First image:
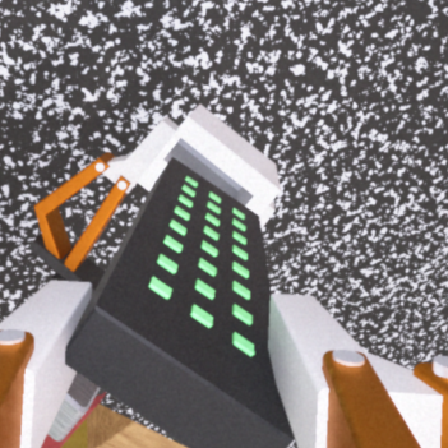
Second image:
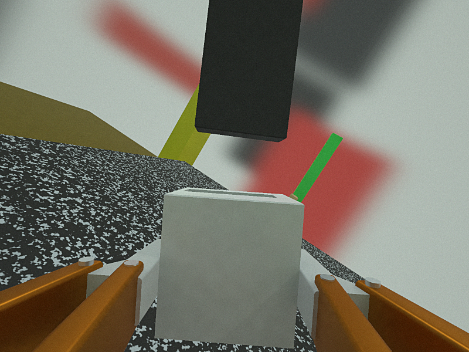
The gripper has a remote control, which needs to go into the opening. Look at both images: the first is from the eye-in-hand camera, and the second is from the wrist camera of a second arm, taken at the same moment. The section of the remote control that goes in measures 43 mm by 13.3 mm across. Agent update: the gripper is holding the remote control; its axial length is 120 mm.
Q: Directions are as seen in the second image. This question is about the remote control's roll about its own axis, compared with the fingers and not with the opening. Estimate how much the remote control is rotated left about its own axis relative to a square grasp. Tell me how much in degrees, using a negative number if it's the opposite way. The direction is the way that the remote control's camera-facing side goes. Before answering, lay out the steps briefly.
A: Across its tip, its midline runs from (196, 129) to (281, 140)
Square in the fingers, that would run from (201, 126) to (270, 142)
So it's rolled about 31° left
So: 31
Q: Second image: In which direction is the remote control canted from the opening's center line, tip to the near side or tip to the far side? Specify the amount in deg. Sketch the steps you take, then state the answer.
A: If it were straight, the remote control would be seen about 99° from end-on
It's seen about 100° from end-on
Its rear end leans 100 - 99 = 1° to the far side, so its tip points to the near side
So: near side, 1°
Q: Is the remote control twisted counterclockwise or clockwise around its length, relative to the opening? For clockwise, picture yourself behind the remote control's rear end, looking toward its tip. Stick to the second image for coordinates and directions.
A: counterclockwise
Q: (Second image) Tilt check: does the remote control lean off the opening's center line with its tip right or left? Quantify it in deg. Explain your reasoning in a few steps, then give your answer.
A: Tip at (239, 135)
50 mm back along its center line: (251, 33)
If it were straight, that would be at (247, 32)
The difference has a component of 4.8 px right
At about 2.05 px/mm, that's 4.8 / 2.05 = 2.3 mm
Its rear end leans asin(2.3 / 50) = 3° that way, so its tip points left
So: left, 3°
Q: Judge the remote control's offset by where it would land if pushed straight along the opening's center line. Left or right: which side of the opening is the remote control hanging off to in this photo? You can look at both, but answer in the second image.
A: right
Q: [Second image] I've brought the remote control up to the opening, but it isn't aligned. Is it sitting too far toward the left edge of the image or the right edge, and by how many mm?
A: The right edge, 2.5 mm
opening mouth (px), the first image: (208, 177)
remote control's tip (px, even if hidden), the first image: (206, 198)
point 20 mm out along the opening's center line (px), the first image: (204, 188)
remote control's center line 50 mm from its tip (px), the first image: (199, 246)
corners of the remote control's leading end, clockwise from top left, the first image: (172, 158), (257, 215), (240, 238), (156, 181)
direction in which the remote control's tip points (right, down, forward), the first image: [0.10, -0.15, 0.98]
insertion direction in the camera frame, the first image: [0.14, -0.13, 0.98]
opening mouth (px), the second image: (230, 193)
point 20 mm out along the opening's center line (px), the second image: (233, 152)
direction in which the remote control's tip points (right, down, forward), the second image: [-0.12, 0.99, 0.01]
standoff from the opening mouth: 28.6 mm
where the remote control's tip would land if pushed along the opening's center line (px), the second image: (235, 193)
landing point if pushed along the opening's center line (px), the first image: (212, 181)
